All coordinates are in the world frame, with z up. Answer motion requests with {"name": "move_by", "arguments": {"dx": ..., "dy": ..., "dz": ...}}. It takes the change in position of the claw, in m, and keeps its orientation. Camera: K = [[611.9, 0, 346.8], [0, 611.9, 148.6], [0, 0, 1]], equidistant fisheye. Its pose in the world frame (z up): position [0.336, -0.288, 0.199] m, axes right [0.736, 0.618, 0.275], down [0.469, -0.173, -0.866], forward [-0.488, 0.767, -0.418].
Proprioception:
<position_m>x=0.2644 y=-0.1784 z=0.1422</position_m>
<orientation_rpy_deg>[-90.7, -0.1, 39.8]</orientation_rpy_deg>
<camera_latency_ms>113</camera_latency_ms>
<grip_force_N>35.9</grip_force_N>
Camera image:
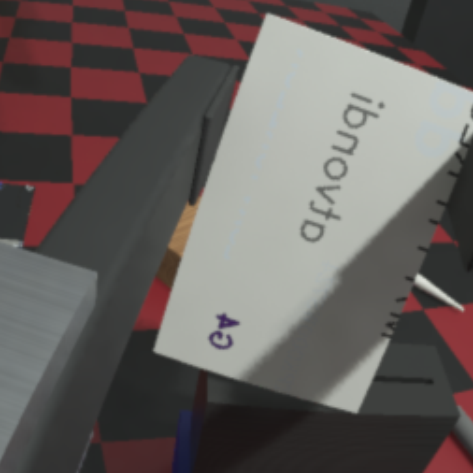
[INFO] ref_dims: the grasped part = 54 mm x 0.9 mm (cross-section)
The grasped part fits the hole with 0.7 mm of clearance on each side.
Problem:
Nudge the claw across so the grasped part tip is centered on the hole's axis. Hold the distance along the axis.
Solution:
{"name": "move_by", "arguments": {"dx": 0.0098, "dy": 0.0238, "dz": 0.0000}}
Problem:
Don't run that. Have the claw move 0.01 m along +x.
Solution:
{"name": "move_by", "arguments": {"dx": 0.0100, "dy": 0.0000, "dz": 0.0000}}
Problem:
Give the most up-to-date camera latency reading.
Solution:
113 ms
